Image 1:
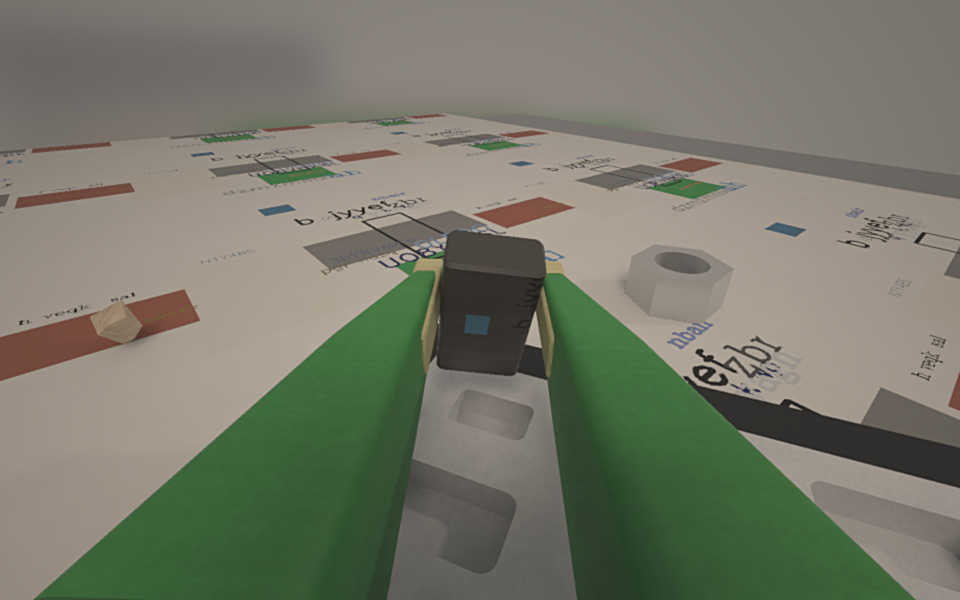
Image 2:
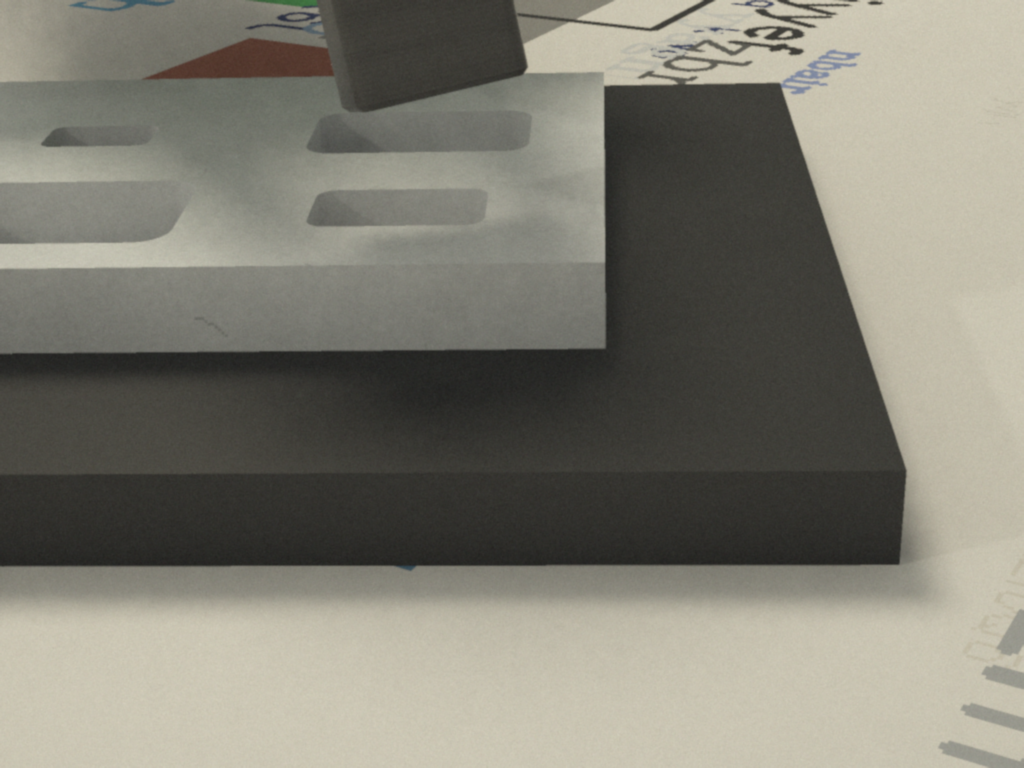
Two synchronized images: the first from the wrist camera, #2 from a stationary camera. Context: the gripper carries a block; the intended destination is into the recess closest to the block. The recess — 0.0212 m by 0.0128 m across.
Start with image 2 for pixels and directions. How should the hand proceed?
Swing the block's top 10° to the right and 14° nearer to the camera, pivoting on its lower end. Roll it 21° clockwise, as seen from its top. Shift the block 5.0 mm to the left and 4.1 mm further from the camera. Then push it straight in.
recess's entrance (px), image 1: (490, 412)
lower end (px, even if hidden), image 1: (477, 355)
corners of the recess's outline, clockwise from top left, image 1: (464, 387), (536, 408), (521, 442), (444, 418)
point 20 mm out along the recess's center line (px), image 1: (492, 352)
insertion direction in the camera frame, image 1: [-0.01, 0.87, 0.50]
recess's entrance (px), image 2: (398, 207)
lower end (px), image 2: (435, 93)
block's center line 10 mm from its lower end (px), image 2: (415, 6)
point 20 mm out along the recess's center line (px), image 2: (388, 43)
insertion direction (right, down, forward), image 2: [0.03, 0.90, 0.43]
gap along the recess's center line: 15.0 mm
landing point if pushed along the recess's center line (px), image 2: (441, 216)
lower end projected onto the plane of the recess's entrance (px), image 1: (477, 398)
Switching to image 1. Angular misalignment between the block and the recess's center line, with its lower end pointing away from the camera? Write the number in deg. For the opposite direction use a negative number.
16
